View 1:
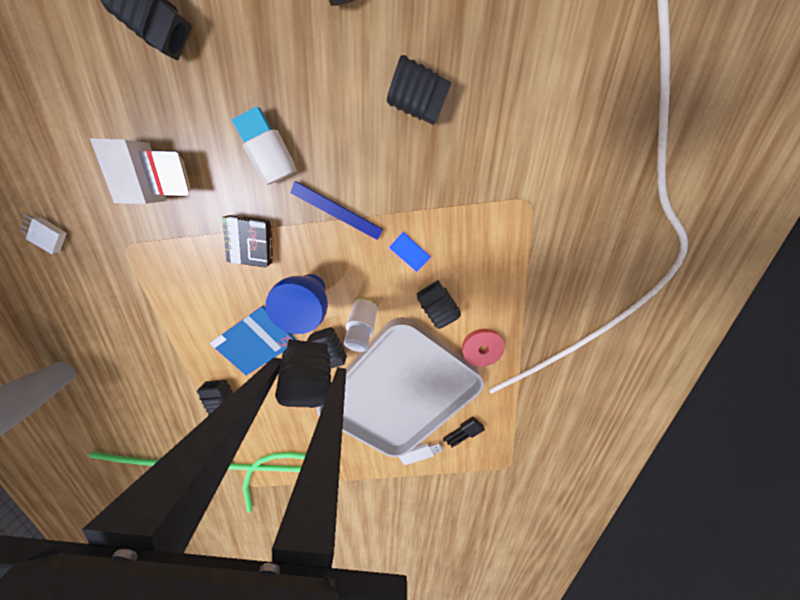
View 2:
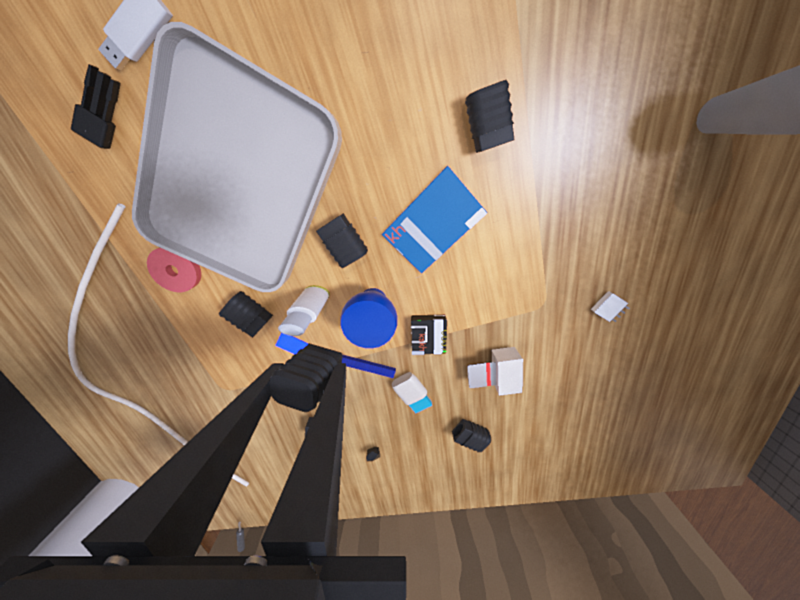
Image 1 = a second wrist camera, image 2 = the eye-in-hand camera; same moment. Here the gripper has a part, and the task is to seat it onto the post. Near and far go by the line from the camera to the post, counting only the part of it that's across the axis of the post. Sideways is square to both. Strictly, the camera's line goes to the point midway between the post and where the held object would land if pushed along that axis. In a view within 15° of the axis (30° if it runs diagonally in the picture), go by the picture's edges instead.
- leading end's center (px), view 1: (306, 350)
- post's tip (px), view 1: (355, 346)
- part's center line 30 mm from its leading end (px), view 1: (304, 387)
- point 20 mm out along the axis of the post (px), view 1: (350, 364)
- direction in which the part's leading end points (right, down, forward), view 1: [-0.24, -0.49, 0.84]
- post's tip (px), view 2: (290, 331)
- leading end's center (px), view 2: (325, 357)
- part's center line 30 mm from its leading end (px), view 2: (296, 388)
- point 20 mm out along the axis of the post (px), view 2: (278, 348)
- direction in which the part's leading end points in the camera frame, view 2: [0.26, -0.35, 0.90]
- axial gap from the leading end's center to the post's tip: 20.7 mm
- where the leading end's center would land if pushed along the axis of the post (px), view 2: (332, 339)
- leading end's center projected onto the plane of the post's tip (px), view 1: (315, 333)
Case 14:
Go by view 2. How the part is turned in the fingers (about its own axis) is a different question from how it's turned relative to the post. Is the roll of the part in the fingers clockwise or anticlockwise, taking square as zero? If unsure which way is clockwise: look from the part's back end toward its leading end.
clockwise
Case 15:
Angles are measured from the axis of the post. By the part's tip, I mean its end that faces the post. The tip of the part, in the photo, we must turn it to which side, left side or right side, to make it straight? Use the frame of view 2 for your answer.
left
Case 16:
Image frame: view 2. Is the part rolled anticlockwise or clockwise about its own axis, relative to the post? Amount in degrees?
anticlockwise, 1 degree
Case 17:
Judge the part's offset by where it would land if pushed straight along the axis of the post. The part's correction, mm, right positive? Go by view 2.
-27.1 mm
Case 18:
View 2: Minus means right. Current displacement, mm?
-27.1 mm
